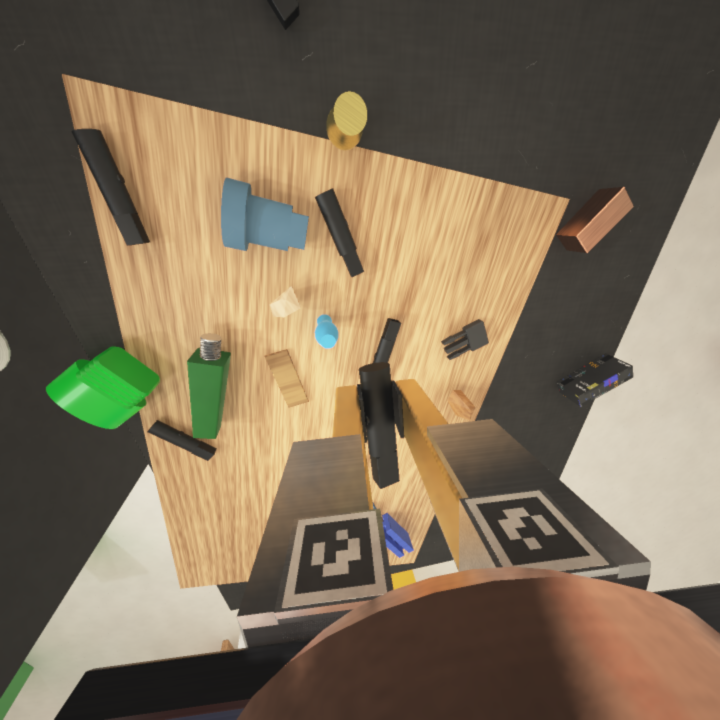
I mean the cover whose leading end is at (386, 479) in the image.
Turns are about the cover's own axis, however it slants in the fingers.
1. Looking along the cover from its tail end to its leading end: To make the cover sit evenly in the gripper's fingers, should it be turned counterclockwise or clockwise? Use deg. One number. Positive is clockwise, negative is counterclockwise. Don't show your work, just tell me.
20
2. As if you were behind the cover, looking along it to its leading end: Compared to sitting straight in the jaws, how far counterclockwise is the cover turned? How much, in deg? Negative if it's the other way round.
20
